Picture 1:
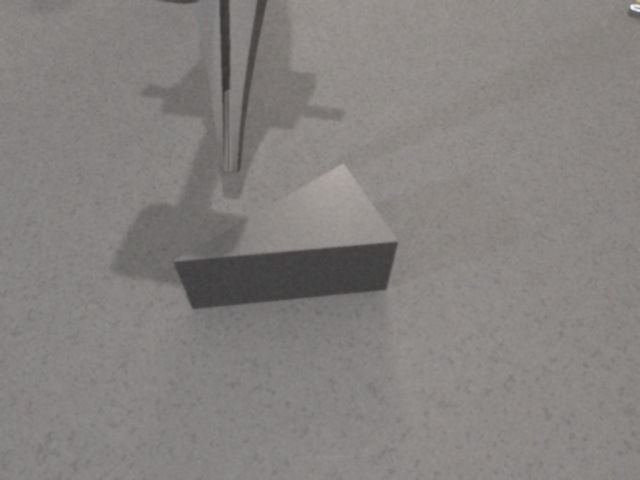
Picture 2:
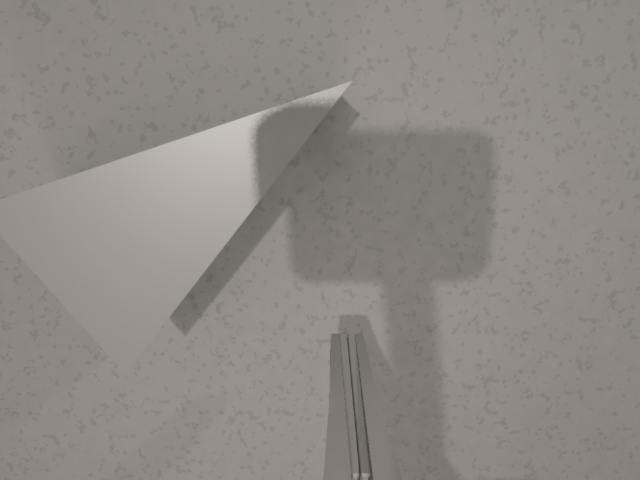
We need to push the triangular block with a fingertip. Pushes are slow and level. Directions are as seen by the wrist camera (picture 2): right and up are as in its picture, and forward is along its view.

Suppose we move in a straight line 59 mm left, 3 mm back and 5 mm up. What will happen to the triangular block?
It slides, and turns clockwise by about 25° (seen from above).

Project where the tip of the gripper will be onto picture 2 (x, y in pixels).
(102, 318)

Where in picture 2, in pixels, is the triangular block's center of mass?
(170, 213)

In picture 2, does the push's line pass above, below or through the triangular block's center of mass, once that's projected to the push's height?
Below it

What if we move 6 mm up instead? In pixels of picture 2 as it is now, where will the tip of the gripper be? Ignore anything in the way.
(345, 313)

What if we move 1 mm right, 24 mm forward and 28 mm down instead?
(345, 414)
